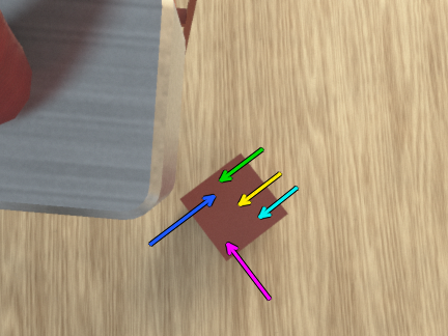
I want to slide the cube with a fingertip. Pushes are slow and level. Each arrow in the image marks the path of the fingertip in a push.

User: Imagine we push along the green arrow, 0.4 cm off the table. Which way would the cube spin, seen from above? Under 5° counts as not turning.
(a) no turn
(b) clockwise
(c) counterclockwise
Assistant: c
